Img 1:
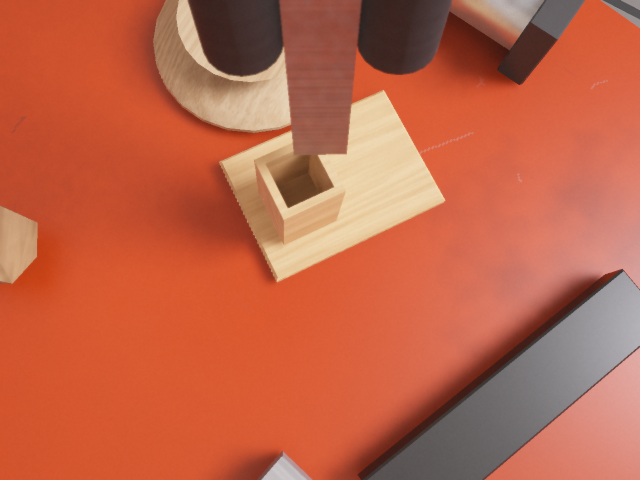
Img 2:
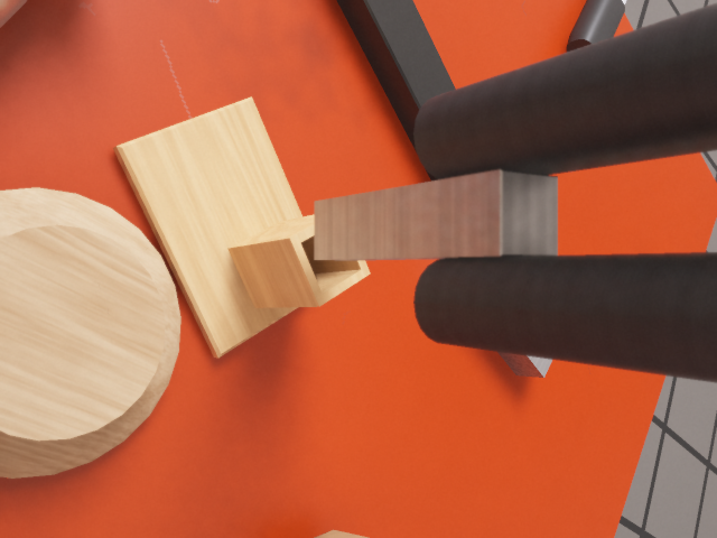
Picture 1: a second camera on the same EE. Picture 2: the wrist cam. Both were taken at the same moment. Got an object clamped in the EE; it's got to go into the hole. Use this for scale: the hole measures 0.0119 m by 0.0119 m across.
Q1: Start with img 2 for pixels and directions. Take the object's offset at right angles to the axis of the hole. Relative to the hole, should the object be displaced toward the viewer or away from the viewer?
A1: Away from the viewer

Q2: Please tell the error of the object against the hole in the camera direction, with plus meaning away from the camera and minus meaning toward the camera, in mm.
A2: -6 mm

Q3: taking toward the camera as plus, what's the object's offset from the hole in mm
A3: +6 mm

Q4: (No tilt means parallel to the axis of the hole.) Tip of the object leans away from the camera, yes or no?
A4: Yes

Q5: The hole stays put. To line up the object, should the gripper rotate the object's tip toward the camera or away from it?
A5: Rotate the tip 6° toward the camera.

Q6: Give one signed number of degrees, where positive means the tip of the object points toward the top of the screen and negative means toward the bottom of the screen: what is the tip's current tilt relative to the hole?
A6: 2

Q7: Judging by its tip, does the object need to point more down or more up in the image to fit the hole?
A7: down

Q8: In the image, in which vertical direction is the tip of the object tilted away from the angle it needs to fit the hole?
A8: Up

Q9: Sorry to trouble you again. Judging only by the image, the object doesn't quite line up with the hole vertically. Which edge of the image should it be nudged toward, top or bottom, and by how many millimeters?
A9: Bottom, 5 mm

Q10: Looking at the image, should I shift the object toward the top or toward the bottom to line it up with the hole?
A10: Shift it toward the bottom of the image.

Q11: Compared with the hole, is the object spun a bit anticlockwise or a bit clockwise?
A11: clockwise
